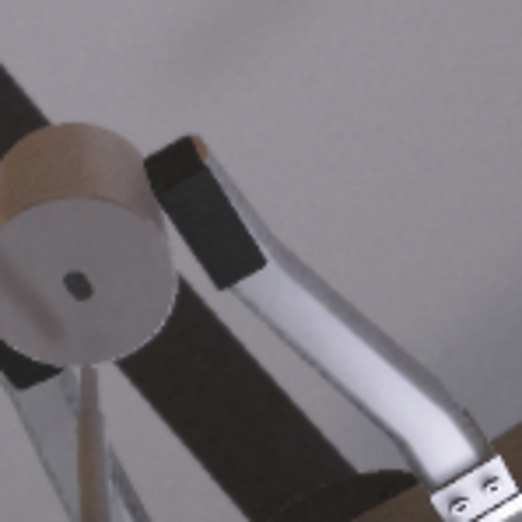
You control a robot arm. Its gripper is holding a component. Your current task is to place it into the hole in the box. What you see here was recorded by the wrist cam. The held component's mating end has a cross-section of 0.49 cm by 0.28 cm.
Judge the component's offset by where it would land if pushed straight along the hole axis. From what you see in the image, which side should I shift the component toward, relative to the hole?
The left
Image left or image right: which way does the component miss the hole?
Image right
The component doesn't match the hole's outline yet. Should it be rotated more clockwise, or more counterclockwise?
It should be rotated more counterclockwise.
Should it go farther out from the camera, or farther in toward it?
Farther in toward the camera, 15.4 mm.
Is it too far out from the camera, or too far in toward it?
Too far out from the camera, 15.4 mm.
